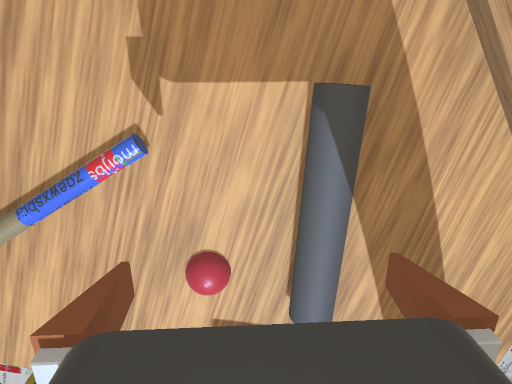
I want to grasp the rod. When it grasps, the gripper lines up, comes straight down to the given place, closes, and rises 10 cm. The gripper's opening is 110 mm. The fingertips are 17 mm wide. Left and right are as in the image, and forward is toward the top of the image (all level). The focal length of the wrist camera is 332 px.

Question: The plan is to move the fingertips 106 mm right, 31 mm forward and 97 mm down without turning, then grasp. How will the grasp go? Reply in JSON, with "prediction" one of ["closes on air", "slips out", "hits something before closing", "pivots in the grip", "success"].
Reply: {"prediction": "hits something before closing"}

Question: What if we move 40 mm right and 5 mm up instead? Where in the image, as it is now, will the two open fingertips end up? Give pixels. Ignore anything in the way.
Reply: (225, 281) and (482, 271)

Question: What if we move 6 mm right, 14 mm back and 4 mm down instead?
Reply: (153, 299) and (393, 290)

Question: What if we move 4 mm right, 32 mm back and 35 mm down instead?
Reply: (165, 291) and (360, 283)

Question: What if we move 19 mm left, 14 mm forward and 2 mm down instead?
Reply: (82, 247) and (345, 239)
